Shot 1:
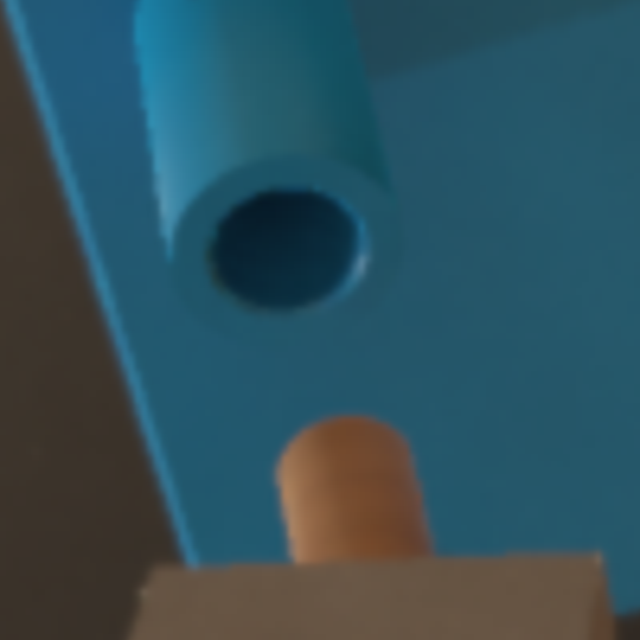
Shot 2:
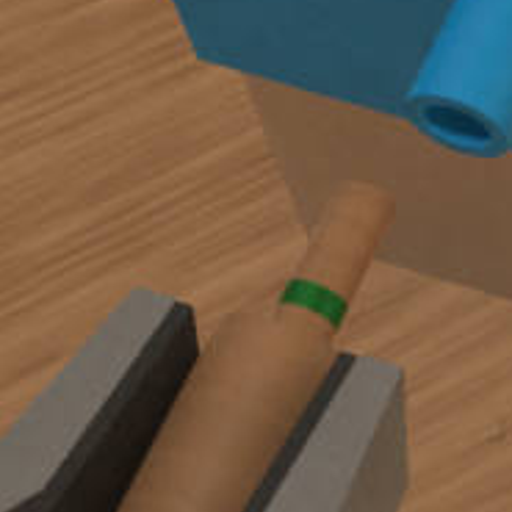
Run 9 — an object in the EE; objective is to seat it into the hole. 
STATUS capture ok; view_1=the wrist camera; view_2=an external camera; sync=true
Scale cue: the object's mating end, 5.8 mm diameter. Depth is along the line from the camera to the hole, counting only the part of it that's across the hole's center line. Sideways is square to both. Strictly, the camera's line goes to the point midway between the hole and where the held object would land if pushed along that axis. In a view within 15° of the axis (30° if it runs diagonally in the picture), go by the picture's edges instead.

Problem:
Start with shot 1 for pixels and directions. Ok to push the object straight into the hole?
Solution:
No. Shift the object 0.6 mm to the left and 4.9 mm toward the viewer. Then guide it straight in.
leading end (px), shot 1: (344, 465)
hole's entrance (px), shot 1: (287, 253)
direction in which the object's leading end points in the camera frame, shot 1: [-0.18, -0.70, 0.70]
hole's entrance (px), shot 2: (456, 126)
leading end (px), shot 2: (368, 196)
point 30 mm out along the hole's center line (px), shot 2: (317, 416)
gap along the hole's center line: 9.0 mm
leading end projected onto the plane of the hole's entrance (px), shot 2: (408, 114)
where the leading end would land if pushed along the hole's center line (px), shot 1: (318, 335)
